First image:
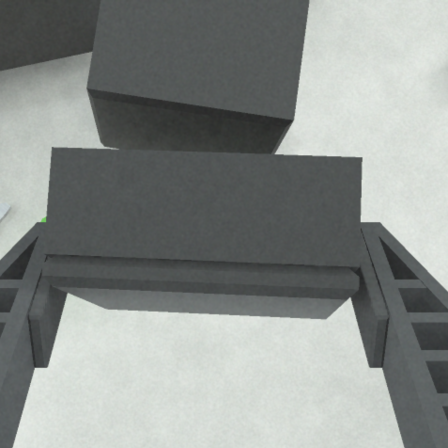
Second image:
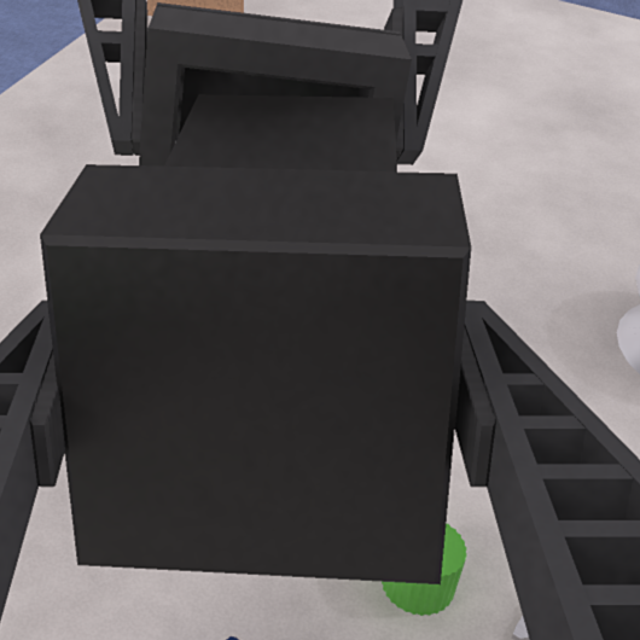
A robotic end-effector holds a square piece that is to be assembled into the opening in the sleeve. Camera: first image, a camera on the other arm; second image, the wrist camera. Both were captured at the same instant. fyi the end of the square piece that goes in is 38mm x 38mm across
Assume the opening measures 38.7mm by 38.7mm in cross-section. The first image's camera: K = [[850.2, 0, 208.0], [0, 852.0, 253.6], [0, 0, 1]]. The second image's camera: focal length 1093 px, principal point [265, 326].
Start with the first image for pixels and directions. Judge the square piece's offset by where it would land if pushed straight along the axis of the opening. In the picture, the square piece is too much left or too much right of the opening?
Too much left
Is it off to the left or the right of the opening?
left
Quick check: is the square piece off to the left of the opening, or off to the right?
It's off to the left.
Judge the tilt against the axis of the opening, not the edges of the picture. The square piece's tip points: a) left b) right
a
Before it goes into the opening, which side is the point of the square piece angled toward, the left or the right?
It's angled toward the left.
